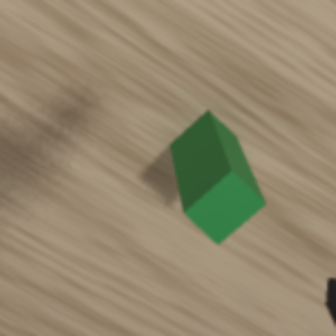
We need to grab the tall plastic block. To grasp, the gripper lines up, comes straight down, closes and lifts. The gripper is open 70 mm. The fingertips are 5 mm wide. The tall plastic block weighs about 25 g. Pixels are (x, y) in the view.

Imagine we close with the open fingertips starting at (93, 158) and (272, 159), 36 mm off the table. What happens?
It slips out as the fingers close.
